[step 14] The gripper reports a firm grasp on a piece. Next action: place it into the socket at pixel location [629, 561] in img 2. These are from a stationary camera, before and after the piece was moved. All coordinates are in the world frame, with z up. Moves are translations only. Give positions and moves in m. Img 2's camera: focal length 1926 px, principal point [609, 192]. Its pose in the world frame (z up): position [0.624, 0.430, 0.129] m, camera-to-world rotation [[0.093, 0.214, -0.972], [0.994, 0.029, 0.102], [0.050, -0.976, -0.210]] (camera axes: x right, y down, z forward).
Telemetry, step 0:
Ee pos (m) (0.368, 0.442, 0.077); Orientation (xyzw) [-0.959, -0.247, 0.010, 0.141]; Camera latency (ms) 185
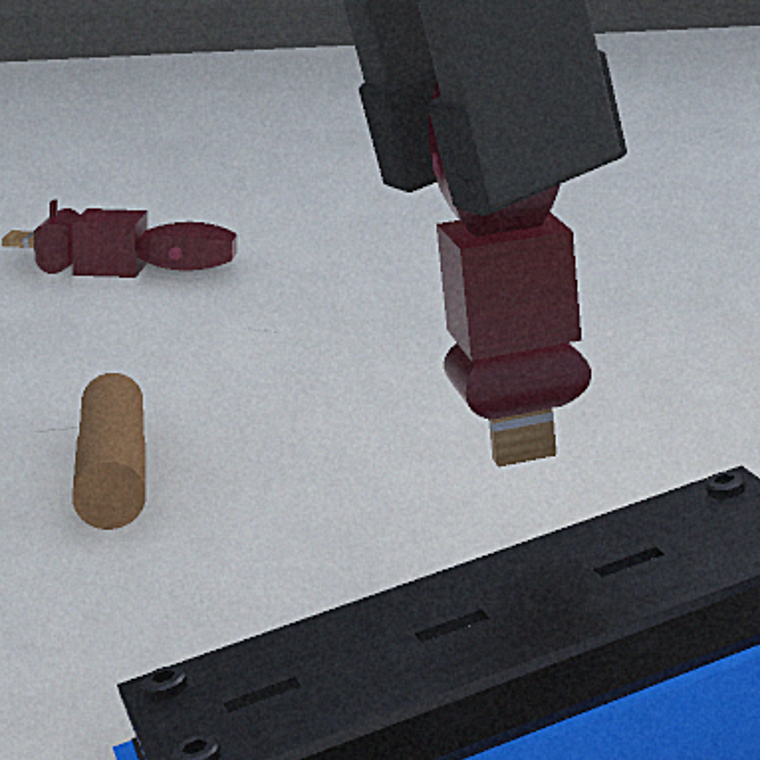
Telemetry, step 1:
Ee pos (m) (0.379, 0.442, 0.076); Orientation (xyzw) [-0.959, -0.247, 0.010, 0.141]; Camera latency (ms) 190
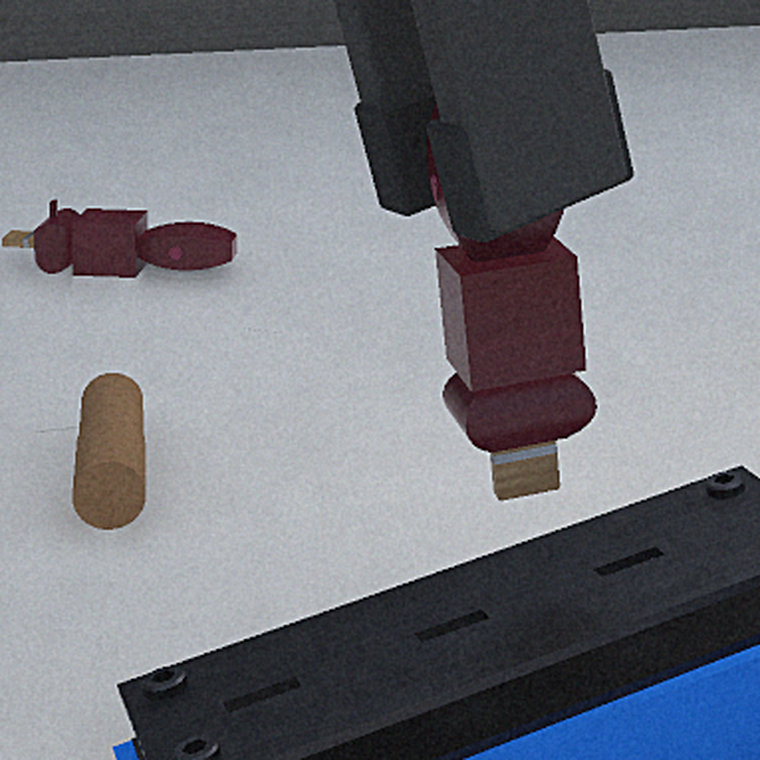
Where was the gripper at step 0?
(0.368, 0.442, 0.077)

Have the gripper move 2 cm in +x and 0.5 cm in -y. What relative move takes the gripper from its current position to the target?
(0.020, -0.005, 0.000)

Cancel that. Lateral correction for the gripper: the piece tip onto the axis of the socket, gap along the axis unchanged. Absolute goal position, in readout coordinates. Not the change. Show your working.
Now at (0.379, 0.442, 0.076)
Move by (0.004, 0.012, 0.002)
x: 0.379 + 0.004 = 0.383
y: 0.442 + 0.012 = 0.454
z: 0.076 + 0.002 = 0.078
=> (0.383, 0.454, 0.078)
